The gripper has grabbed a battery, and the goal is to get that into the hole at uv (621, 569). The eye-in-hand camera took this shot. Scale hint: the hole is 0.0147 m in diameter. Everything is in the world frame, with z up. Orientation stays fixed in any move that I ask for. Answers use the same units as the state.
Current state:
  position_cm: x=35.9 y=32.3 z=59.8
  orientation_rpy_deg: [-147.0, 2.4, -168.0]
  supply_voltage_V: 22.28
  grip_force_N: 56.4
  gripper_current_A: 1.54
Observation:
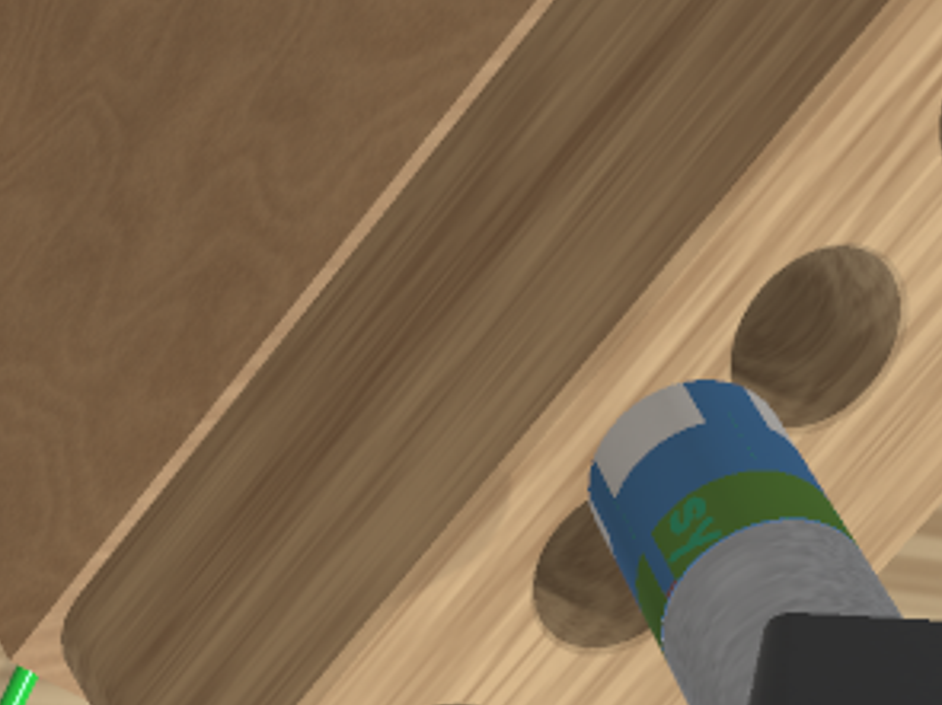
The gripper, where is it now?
x=35.9 y=32.3 z=59.8

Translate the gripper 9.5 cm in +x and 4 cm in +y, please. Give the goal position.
x=45.4 y=36.3 z=59.8

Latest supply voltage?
22.28 V
